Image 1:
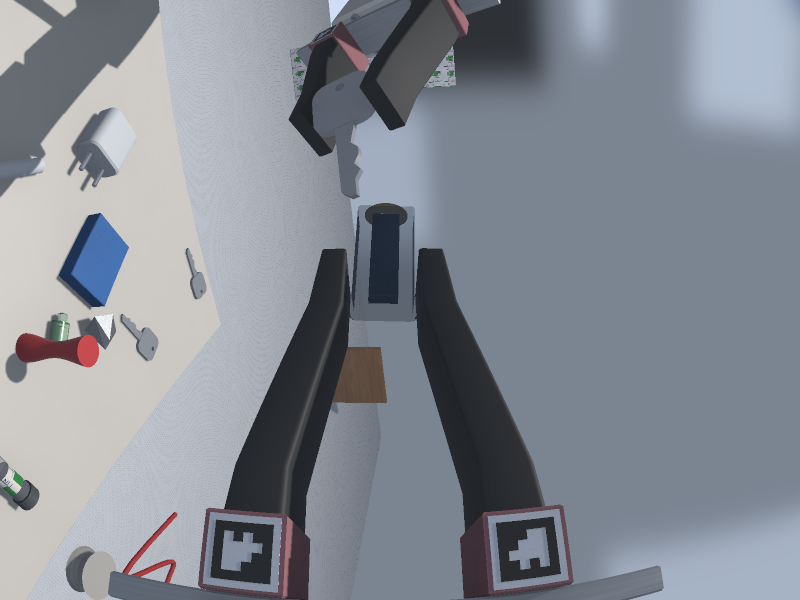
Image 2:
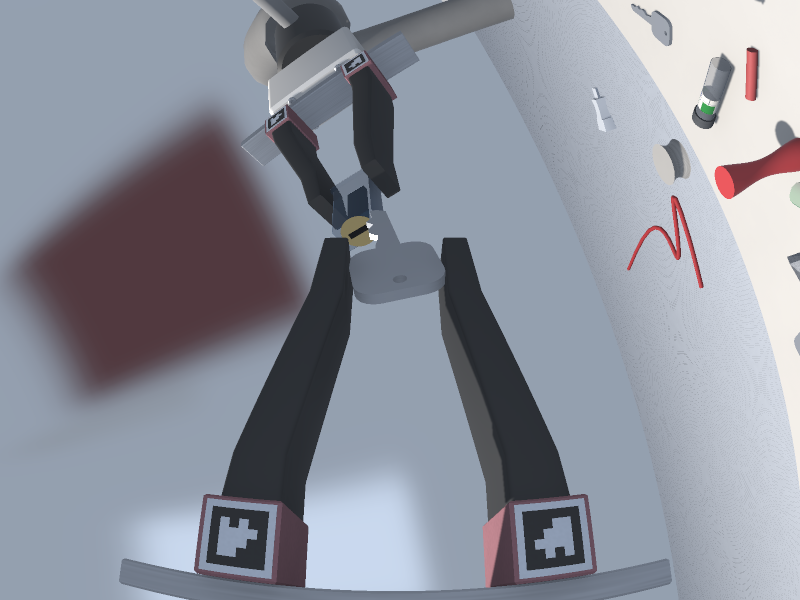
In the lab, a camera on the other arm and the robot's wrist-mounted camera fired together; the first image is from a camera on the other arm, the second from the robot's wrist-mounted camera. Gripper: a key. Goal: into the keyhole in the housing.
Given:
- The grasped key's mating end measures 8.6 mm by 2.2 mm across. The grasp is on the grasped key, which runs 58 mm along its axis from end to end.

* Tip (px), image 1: [354, 196]
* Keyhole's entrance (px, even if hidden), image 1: [386, 216]
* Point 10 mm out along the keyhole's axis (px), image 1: [387, 193]
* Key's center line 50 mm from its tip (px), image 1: [342, 94]
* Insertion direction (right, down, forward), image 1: [-0.02, 0.90, -0.43]
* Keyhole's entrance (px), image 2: [359, 231]
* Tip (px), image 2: [373, 213]
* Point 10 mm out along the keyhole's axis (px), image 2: [359, 246]
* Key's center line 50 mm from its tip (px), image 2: [398, 278]
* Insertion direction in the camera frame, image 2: [-0.09, -0.68, 0.73]
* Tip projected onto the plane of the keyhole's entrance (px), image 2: [373, 208]
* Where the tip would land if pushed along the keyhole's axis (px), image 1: [354, 205]
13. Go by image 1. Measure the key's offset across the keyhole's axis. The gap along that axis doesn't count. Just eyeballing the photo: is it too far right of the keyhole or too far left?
It's too far left.
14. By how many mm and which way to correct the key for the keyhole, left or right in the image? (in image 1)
10.9 mm right
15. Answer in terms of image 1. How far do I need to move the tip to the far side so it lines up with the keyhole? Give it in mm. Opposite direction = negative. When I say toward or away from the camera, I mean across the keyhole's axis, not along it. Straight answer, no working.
+5.1
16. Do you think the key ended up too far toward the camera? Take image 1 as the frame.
Yes
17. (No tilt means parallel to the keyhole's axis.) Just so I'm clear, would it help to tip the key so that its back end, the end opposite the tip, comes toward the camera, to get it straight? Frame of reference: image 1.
No
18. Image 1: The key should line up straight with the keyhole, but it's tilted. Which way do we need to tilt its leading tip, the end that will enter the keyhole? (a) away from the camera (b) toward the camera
b
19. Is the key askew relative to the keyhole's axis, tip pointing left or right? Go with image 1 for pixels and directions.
Right
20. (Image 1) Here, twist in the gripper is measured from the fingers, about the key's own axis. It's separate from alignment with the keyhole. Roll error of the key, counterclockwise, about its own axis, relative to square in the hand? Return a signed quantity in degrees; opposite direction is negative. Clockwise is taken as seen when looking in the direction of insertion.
+7
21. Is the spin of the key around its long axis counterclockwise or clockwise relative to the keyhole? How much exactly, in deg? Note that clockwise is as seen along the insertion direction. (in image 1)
Clockwise, 26 deg
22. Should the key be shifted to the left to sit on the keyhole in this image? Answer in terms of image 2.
Yes
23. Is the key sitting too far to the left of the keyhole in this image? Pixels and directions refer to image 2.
No
